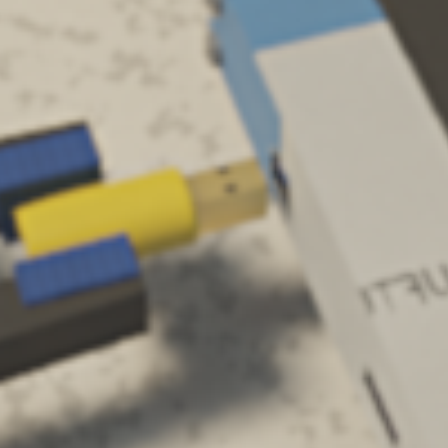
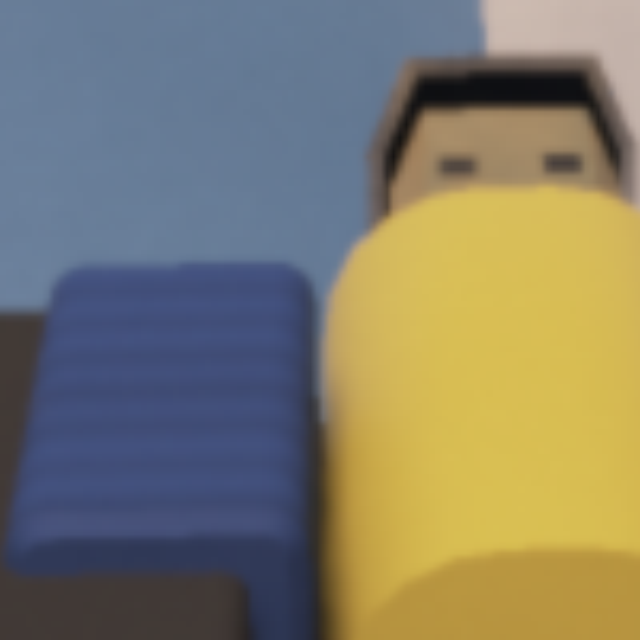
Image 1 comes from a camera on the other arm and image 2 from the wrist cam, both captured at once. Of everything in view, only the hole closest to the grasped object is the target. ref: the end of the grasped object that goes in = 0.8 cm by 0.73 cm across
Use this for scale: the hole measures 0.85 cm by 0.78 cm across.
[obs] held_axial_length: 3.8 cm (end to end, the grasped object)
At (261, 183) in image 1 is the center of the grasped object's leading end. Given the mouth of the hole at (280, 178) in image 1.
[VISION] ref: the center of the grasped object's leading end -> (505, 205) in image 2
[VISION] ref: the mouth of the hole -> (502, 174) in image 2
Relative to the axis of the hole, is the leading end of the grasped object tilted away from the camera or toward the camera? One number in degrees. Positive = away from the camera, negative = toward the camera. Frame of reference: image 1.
0

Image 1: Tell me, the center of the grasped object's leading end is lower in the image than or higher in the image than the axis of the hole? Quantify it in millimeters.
0.0 mm

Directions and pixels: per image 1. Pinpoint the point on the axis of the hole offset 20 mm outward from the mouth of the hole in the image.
(157, 211)

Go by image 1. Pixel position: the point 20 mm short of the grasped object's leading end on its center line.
(137, 217)

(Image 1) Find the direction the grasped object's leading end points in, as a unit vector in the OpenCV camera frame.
[0.93, -0.25, 0.27]

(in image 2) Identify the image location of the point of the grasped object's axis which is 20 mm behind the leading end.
(526, 443)

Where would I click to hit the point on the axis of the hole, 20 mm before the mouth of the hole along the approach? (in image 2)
(522, 402)

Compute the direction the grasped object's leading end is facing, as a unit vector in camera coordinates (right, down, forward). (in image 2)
[-0.04, -0.42, 0.91]

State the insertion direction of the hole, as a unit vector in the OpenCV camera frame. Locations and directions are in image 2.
[-0.04, -0.42, 0.91]

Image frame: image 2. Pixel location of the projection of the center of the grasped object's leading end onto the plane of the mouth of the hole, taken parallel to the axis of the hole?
(502, 174)

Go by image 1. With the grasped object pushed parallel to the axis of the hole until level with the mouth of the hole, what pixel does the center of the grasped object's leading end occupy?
(280, 178)

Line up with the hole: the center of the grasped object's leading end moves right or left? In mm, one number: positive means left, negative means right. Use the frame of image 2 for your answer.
0.0

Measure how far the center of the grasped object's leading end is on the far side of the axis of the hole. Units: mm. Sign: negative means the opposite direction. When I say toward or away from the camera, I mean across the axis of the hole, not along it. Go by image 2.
0.0
